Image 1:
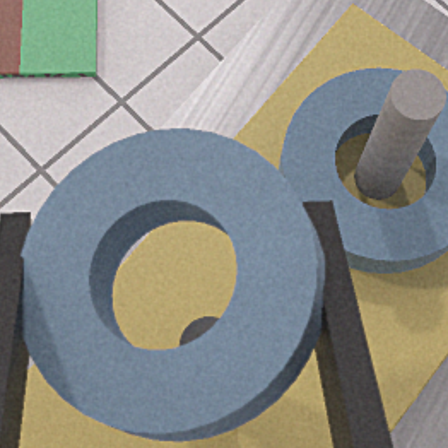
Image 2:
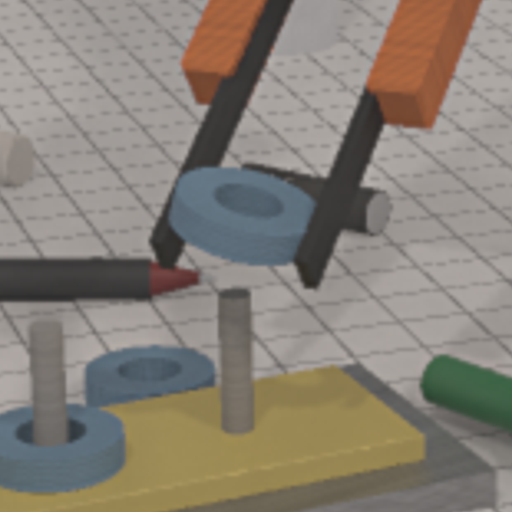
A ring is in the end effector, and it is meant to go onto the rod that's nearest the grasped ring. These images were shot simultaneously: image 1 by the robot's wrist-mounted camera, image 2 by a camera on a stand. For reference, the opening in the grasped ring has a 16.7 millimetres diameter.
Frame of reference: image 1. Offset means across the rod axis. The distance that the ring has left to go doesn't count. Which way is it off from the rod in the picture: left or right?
Left
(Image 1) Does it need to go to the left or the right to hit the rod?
right
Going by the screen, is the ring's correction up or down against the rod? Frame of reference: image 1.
The correction is down on the screen.
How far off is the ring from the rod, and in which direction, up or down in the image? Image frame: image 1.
3.0 mm up
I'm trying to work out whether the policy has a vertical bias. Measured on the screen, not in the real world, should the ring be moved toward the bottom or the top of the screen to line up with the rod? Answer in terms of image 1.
Bottom
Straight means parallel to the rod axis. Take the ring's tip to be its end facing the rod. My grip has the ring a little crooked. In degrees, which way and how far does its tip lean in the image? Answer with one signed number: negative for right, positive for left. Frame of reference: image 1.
-15°
